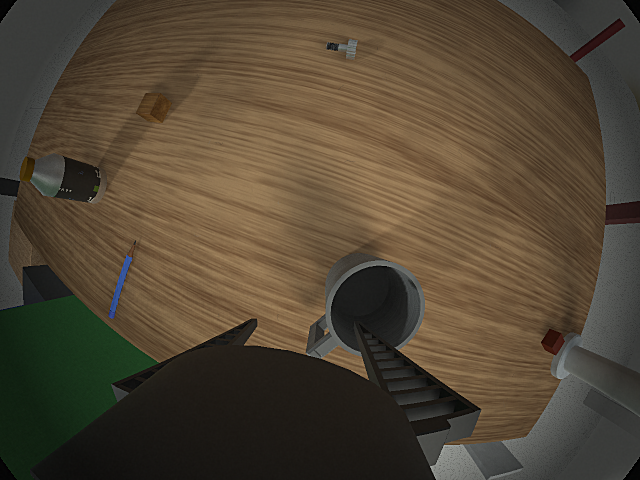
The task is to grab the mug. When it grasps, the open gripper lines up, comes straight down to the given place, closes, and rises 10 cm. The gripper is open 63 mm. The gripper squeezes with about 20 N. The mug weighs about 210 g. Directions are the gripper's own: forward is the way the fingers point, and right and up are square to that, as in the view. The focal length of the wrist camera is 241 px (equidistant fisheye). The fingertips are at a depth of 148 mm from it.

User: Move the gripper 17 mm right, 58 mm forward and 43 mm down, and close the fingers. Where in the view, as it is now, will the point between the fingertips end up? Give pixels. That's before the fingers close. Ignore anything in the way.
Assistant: (329, 346)

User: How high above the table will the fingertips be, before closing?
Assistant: 48 mm

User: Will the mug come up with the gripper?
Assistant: No.

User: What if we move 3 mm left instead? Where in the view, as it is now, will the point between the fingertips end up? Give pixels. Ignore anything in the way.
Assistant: (300, 324)

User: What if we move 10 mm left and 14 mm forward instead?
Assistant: (292, 317)
